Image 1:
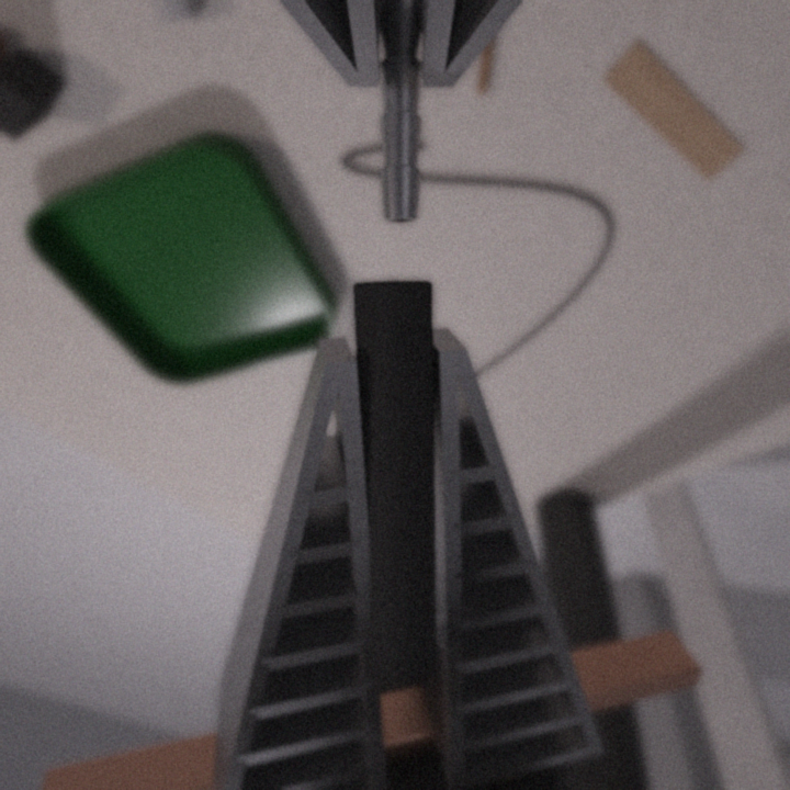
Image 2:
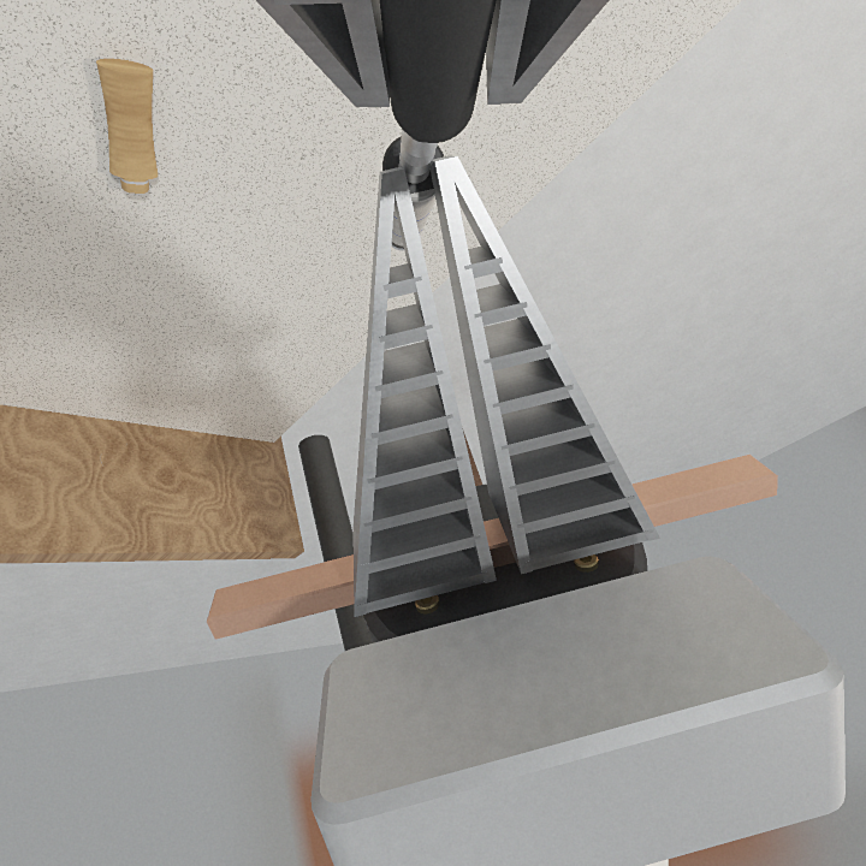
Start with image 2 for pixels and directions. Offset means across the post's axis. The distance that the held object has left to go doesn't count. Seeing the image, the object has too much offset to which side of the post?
The right
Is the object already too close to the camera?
No
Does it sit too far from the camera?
Yes.
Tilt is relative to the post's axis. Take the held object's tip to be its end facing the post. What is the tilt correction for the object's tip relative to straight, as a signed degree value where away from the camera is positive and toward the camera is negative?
+5.0°
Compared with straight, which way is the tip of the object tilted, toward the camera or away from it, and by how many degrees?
Toward the camera, 5.0°
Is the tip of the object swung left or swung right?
It's swung right.
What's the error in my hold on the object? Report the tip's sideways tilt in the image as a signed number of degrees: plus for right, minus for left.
3.9°
